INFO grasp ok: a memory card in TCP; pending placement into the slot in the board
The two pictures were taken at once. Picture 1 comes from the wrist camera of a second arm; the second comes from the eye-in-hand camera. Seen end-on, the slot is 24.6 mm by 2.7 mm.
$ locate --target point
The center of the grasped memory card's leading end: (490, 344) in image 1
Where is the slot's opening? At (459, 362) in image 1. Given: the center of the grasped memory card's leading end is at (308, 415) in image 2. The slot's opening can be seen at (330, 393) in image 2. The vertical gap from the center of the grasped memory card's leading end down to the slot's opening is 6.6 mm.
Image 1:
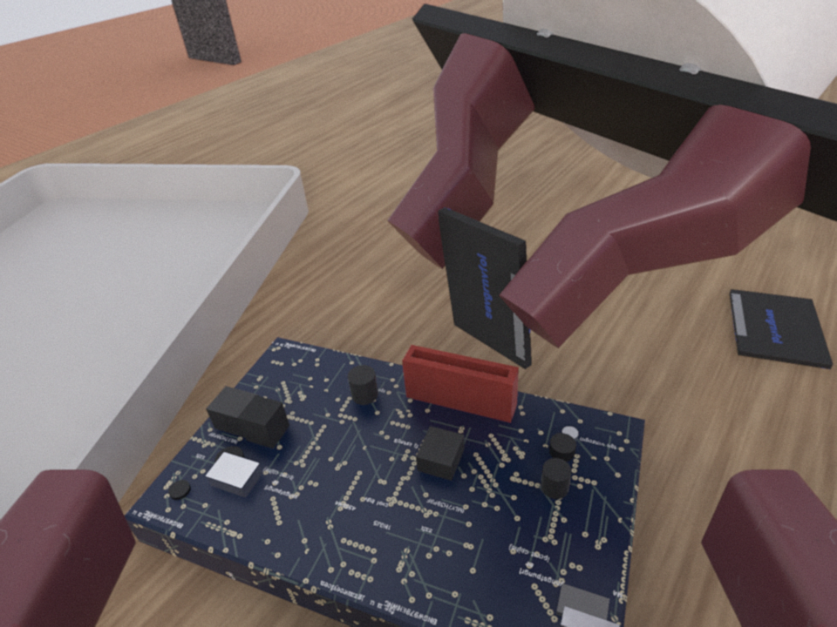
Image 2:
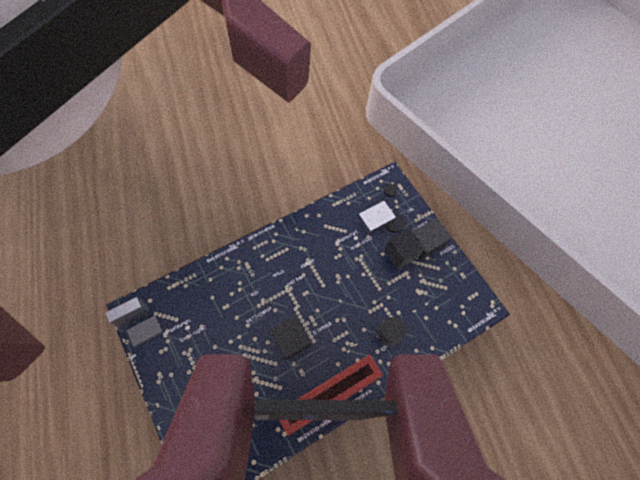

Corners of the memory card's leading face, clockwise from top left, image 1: (454, 325), (460, 321), (532, 365), (525, 370)
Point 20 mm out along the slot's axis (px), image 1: (457, 297)
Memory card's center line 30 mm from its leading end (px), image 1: (479, 232)
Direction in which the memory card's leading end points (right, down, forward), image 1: [0.15, 0.79, 0.59]
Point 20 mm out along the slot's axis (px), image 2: (337, 389)
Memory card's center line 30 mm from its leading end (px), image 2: (326, 407)
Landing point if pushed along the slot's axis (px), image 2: (308, 415)
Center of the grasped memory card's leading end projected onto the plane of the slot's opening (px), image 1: (490, 364)
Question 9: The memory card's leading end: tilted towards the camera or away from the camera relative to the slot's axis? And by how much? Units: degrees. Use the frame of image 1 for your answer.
Towards, 2°
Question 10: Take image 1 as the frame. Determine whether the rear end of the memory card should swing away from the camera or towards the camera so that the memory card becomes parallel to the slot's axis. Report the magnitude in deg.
Towards, 2°
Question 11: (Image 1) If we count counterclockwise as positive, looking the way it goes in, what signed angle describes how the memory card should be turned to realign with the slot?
30°
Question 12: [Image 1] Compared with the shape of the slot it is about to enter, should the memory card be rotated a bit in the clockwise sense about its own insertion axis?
No
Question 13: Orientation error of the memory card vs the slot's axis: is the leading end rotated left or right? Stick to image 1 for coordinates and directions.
Right
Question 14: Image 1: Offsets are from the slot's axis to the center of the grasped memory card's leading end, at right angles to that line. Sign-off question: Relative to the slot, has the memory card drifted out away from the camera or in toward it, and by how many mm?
In toward the camera, 0.7 mm
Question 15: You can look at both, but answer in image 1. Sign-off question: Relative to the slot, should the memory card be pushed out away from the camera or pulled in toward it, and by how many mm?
Out away from the camera, 0.7 mm
